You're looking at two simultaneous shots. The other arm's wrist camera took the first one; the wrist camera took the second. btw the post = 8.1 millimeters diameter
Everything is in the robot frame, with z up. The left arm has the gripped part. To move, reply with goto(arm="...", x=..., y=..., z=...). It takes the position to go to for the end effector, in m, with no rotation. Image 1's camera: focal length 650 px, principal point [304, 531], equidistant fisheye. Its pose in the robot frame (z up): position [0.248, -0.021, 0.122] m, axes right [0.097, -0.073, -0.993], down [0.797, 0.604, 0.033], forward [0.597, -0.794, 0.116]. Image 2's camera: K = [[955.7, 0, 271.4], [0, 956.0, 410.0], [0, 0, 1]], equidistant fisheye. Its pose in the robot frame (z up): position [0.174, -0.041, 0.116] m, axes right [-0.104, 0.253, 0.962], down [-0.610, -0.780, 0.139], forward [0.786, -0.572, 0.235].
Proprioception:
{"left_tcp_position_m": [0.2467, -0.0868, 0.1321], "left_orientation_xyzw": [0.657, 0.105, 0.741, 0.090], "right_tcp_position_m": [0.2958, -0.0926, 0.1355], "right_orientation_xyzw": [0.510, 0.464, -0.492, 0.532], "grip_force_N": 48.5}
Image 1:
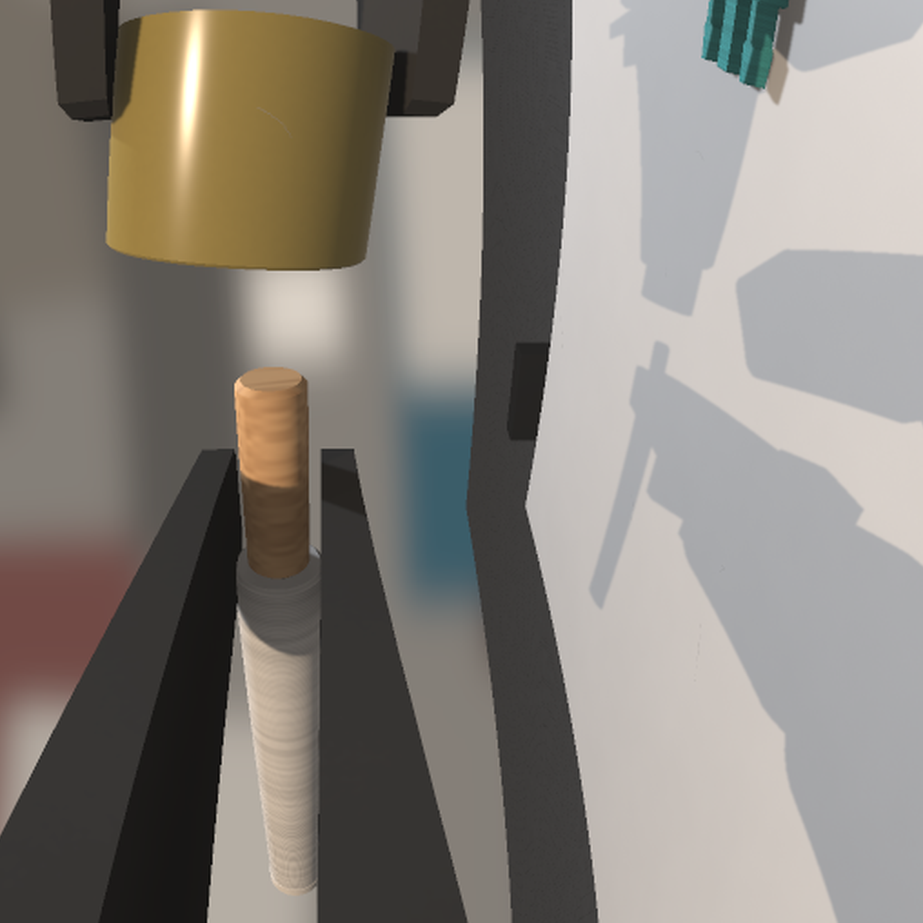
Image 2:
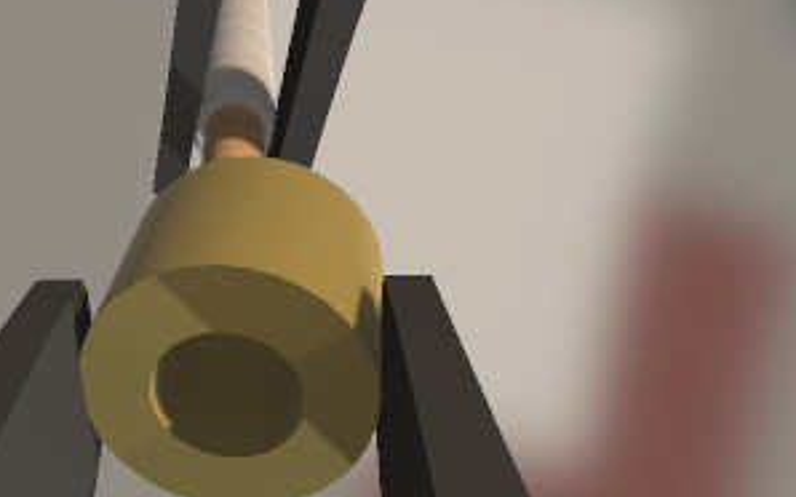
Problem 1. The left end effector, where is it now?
[0.2467, -0.0868, 0.1321]

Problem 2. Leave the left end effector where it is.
goto(arm="left", x=0.2467, y=-0.0868, z=0.1321)
